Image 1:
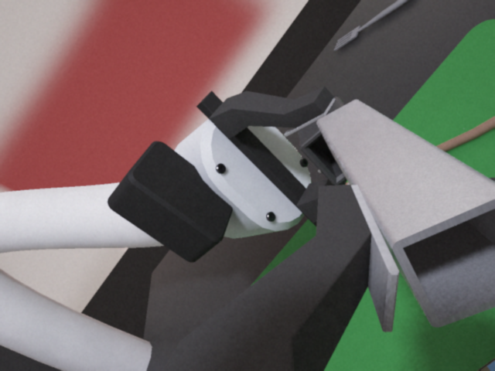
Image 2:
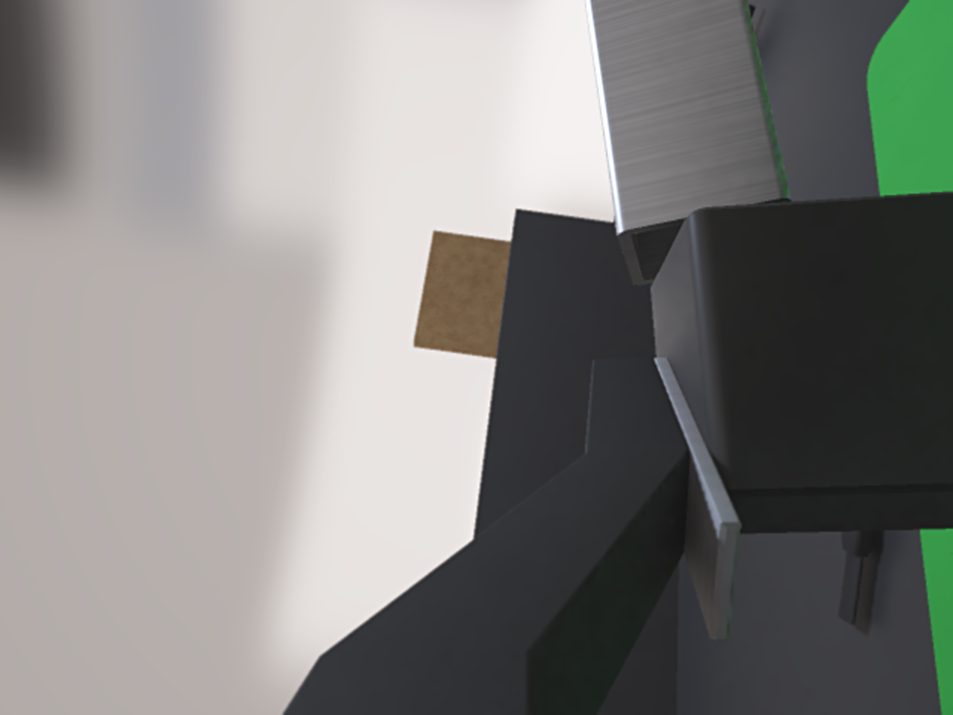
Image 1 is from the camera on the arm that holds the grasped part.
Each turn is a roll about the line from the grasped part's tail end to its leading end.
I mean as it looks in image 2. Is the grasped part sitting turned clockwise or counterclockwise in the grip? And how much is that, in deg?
clockwise, 26°

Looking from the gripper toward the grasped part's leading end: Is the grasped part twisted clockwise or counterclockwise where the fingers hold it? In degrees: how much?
counterclockwise, 26°

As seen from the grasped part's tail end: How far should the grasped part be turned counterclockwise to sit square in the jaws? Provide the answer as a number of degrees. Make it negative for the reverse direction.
-26

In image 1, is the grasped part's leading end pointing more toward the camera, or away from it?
away
